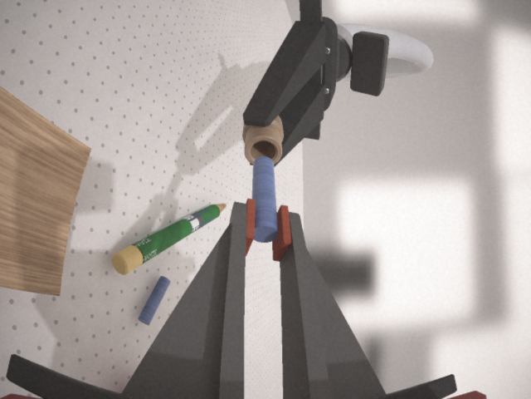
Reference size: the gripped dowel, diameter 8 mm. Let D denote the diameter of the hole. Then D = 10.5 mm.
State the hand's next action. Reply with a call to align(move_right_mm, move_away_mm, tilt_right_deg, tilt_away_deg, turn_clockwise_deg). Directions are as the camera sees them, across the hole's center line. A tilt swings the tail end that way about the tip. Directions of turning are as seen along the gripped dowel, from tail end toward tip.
align(0.0, 0.0, 0, 0, 0)
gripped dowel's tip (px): (263, 165)
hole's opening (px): (263, 152)
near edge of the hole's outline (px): (263, 141)
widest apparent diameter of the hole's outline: 26 px
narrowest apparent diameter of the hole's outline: 21 px
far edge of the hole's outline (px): (263, 162)
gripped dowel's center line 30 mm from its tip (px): (264, 226)
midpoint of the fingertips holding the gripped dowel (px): (263, 212)
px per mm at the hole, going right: 2.5
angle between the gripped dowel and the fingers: 0°
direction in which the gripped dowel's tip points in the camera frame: [-0.01, -0.70, 0.71]
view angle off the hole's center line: 34°
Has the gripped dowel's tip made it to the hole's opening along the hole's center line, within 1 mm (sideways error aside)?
no
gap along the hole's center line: 8.5 mm
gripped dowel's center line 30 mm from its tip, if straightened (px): (264, 226)
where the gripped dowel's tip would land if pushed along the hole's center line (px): (263, 152)
